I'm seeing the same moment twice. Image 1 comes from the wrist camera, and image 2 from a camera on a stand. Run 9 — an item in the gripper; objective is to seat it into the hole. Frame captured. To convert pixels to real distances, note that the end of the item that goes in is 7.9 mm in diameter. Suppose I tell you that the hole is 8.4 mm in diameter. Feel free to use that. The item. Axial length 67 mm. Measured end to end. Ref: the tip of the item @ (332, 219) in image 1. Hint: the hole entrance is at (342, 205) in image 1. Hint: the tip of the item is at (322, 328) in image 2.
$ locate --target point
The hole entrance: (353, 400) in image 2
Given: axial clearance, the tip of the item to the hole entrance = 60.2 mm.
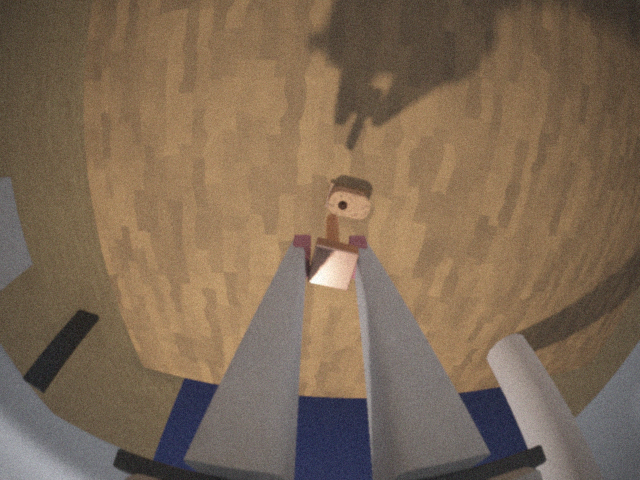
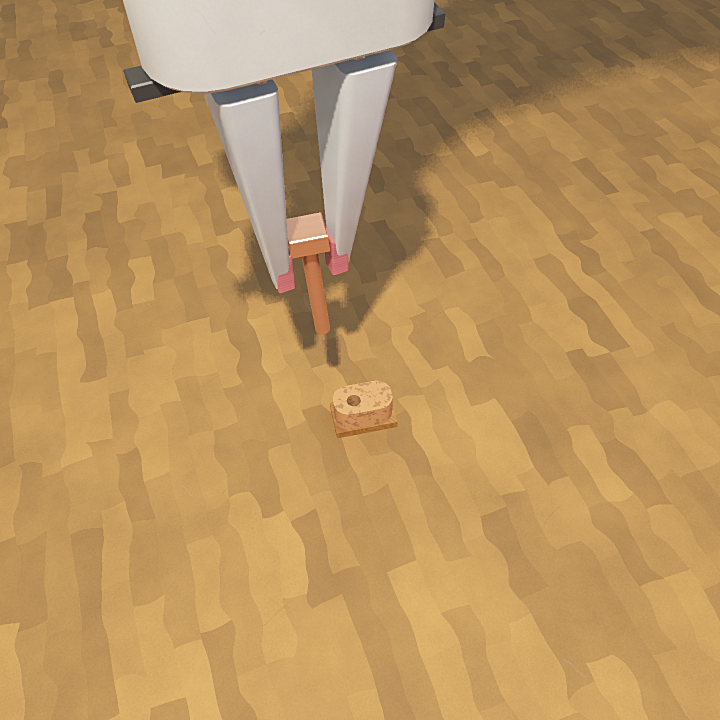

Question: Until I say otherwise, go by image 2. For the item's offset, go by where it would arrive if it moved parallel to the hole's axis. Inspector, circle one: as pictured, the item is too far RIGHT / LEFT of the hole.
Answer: Left
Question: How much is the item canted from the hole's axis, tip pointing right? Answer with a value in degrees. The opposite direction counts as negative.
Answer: 3
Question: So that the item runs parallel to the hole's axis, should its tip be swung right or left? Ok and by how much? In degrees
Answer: Left, 3°
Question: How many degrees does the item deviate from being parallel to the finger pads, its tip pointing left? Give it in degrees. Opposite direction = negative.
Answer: -2
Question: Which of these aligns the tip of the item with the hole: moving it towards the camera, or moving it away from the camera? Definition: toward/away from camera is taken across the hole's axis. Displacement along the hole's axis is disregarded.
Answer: Towards
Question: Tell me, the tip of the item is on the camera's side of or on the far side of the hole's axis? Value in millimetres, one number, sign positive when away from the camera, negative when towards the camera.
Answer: 6
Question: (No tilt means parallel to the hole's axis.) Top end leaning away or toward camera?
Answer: away
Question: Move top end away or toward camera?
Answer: toward
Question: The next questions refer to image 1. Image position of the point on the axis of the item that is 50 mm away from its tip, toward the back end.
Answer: (332, 252)
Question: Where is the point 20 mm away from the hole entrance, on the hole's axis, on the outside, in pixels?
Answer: (344, 213)
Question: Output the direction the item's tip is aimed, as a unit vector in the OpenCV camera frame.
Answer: [0.04, -0.38, 0.93]
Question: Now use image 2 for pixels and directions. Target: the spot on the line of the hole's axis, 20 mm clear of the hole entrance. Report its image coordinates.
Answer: (352, 380)
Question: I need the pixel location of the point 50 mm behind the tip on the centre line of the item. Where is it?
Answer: (310, 256)
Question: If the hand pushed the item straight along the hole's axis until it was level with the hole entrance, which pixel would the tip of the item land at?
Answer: (329, 394)
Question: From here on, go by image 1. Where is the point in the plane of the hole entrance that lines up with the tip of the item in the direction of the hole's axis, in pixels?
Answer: (329, 193)
